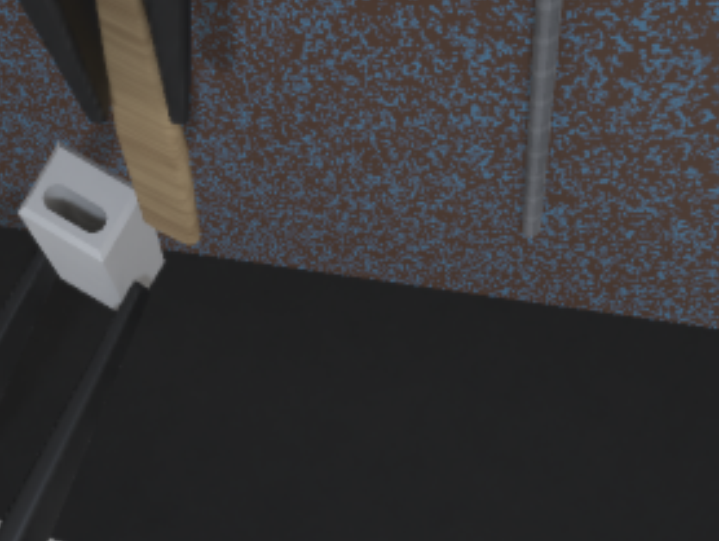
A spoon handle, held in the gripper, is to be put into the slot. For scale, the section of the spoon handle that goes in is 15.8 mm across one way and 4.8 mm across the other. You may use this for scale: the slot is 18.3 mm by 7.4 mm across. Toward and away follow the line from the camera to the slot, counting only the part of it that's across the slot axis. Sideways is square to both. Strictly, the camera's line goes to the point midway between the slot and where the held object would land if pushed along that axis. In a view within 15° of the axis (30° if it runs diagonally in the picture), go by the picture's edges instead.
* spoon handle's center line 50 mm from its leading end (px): (148,122)
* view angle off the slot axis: 27°
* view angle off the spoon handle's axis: 23°
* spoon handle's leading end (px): (173,231)
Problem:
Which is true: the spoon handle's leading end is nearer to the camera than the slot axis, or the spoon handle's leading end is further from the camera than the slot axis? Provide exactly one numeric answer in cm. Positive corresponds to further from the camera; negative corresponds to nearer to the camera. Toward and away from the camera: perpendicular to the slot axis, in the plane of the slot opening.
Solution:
-1.70
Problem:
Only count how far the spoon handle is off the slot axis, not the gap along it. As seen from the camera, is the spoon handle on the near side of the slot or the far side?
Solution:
near
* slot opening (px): (74,208)
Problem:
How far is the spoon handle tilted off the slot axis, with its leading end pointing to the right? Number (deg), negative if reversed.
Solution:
0
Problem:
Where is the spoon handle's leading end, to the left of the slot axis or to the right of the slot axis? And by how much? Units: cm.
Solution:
right, 2.17 cm
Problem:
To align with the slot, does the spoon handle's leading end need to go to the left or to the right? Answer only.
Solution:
left
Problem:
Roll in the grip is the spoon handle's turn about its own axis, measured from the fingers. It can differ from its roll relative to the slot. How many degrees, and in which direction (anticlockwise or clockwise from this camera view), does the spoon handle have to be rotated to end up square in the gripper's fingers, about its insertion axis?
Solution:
25°, anticlockwise
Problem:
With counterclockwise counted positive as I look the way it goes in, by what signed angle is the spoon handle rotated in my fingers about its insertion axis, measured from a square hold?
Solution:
-25°
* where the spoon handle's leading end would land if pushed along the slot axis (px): (174,239)
